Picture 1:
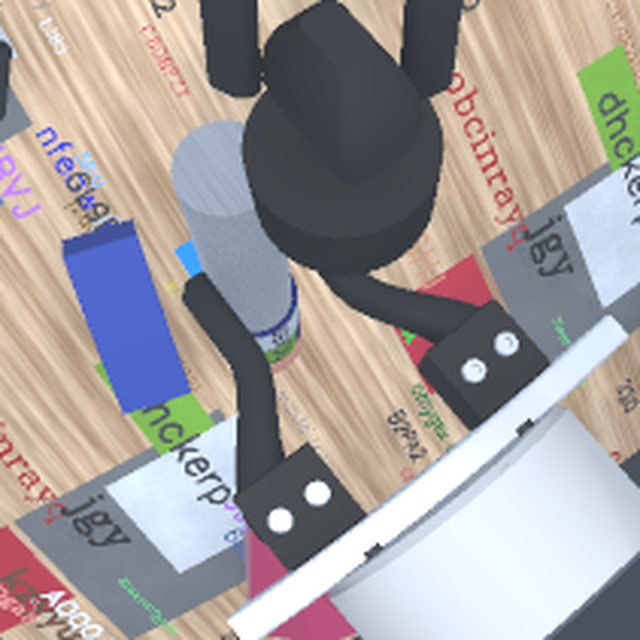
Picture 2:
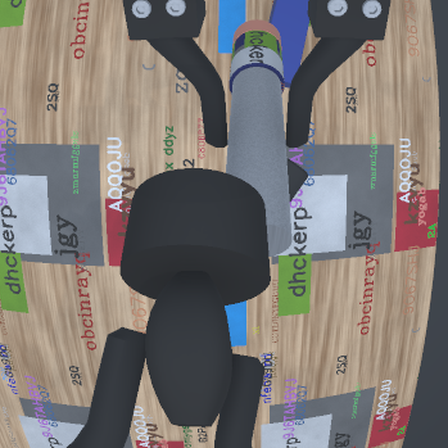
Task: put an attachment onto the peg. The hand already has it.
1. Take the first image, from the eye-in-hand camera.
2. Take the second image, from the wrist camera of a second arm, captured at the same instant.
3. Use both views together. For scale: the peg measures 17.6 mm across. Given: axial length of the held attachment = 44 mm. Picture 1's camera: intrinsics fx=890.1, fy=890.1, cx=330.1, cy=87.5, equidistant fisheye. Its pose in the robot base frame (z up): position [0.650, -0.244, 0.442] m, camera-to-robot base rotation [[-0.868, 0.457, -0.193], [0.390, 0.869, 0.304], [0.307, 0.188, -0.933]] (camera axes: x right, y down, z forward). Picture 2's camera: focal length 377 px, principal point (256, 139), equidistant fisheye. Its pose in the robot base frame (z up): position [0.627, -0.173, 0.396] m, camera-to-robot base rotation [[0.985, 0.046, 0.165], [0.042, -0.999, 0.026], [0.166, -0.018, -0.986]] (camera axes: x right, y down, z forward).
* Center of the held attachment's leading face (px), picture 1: (344, 189)
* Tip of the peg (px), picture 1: (224, 166)
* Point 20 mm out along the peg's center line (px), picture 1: (210, 102)
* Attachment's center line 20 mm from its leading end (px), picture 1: (342, 130)
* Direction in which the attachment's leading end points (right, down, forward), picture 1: [0.03, 0.51, 0.86]
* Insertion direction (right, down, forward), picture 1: [0.00, 0.54, 0.84]
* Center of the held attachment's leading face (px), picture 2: (198, 211)
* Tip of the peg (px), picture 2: (256, 242)
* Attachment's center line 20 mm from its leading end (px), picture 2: (194, 299)
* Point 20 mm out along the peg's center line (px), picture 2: (256, 318)
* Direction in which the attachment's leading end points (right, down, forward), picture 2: [-0.05, -0.70, 0.71]
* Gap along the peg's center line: 2 mm
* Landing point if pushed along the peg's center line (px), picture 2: (199, 205)
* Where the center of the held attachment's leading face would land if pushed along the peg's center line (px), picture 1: (344, 194)
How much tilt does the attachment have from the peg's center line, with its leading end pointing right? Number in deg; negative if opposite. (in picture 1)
2.2
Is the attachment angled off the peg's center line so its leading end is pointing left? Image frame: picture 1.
No
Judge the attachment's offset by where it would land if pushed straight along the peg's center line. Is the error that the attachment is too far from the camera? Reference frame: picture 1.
No
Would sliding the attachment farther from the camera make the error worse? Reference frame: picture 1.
No
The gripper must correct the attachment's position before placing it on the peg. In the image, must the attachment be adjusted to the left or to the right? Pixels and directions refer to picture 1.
To the left
